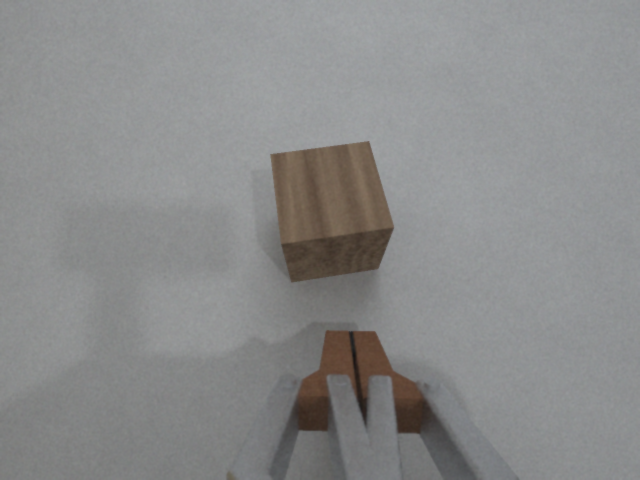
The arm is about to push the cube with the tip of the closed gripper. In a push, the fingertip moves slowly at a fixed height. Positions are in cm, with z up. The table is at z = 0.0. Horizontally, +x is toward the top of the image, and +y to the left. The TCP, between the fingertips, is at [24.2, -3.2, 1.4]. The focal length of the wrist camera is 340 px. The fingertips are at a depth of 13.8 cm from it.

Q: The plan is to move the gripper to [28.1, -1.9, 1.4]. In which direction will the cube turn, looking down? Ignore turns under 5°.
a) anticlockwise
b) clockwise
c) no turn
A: b

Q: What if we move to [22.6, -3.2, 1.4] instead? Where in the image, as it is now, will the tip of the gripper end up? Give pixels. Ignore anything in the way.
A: [352, 386]

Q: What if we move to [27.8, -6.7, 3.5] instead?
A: [438, 240]

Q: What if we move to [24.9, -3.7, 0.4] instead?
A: [358, 330]

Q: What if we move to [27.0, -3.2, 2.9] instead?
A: [350, 264]
